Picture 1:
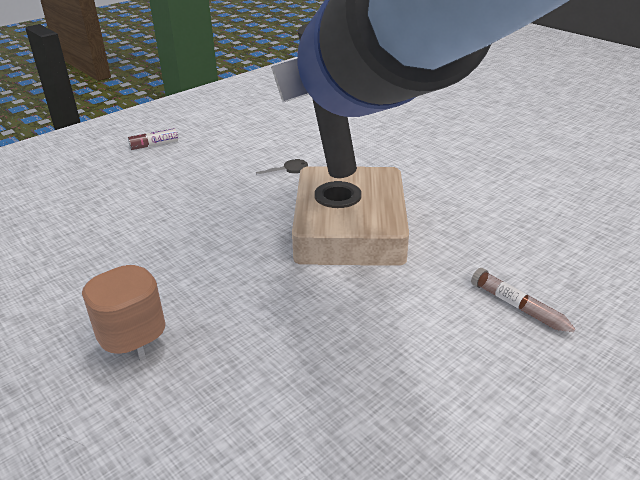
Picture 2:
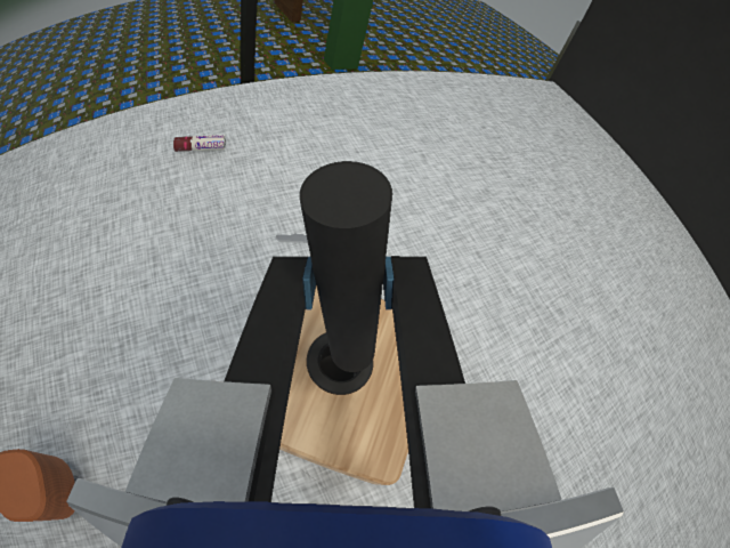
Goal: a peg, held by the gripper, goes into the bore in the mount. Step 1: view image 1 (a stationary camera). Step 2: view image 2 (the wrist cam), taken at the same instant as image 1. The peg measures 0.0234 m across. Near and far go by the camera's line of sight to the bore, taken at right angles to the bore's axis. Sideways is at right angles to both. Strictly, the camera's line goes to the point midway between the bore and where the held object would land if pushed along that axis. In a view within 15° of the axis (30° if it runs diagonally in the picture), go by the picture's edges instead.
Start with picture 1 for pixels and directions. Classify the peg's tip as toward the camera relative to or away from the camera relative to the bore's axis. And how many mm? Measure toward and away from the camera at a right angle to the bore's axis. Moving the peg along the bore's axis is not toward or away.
Away, 0.2 mm
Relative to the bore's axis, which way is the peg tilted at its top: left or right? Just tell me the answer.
Left
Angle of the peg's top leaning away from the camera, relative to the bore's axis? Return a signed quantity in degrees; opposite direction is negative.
-4.0
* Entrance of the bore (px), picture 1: (337, 192)
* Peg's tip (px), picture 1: (342, 170)
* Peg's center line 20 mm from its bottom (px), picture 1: (338, 148)
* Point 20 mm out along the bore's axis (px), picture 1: (337, 171)
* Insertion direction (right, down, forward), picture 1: [0.02, 0.82, 0.58]
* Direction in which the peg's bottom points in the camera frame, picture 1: [0.19, 0.76, 0.62]
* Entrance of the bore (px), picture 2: (340, 361)
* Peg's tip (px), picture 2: (352, 351)
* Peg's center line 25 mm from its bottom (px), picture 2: (352, 333)
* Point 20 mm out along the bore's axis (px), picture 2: (345, 349)
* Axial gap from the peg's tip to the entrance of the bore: 21.1 mm
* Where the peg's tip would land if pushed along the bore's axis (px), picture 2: (346, 363)
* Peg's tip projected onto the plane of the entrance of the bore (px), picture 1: (342, 192)
